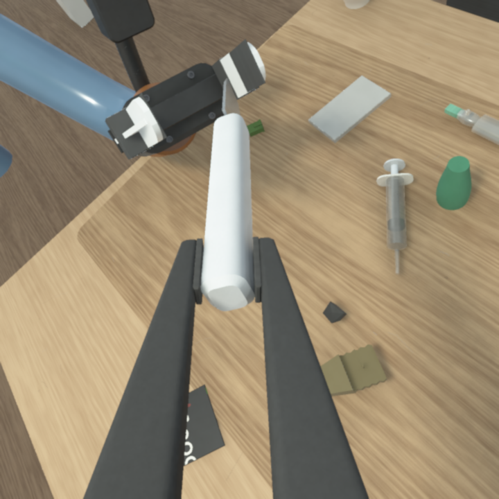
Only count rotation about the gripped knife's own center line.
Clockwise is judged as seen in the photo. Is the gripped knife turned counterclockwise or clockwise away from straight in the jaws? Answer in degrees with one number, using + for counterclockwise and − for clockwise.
20
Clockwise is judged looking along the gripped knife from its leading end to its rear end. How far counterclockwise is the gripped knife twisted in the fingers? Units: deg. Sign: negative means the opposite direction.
-20
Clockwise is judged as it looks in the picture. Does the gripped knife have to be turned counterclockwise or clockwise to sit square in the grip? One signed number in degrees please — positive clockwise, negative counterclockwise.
20
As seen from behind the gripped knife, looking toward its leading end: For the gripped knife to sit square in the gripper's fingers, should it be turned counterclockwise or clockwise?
clockwise
